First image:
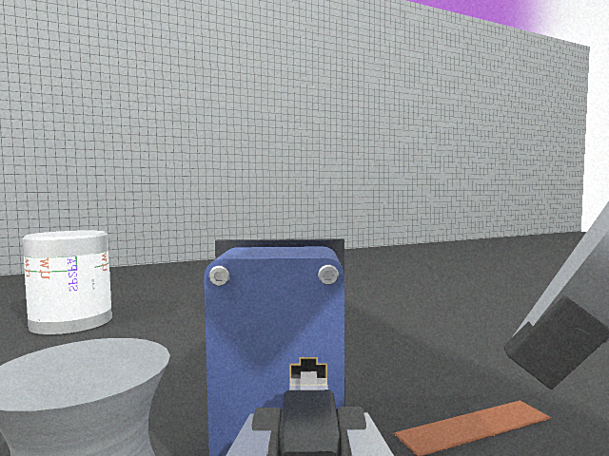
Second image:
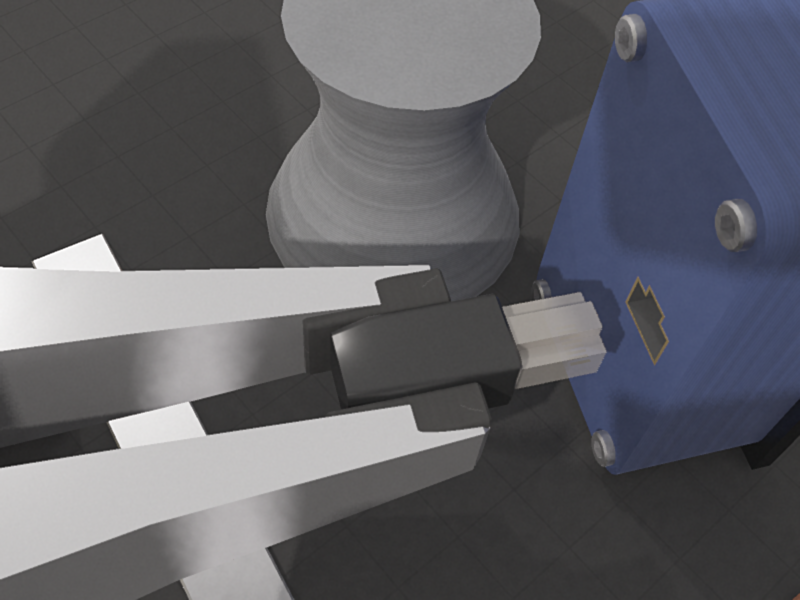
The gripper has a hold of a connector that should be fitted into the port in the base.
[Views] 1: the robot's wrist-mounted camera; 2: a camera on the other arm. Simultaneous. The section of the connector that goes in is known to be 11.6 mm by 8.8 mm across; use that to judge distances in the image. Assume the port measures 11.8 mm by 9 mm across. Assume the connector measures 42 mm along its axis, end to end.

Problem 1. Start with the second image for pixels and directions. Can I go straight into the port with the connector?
Yes. It's lined up and straight, so push it straight in.

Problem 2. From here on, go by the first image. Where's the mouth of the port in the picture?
(308, 374)

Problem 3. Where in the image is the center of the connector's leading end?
(308, 388)

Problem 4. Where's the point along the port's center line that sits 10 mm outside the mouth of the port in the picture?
(308, 388)

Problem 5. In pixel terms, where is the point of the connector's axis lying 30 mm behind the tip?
(309, 444)

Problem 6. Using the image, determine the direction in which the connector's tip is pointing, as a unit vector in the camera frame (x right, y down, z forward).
[0.00, -0.08, 1.00]

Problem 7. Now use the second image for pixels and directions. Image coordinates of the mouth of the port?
(646, 320)

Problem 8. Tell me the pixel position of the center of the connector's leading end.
(590, 331)

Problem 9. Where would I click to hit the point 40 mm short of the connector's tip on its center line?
(351, 379)

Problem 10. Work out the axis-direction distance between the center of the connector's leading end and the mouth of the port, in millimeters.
10.1 mm

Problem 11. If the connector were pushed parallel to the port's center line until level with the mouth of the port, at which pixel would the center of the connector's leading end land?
(646, 320)

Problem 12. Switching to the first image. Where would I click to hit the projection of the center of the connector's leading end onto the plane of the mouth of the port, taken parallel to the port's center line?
(308, 374)
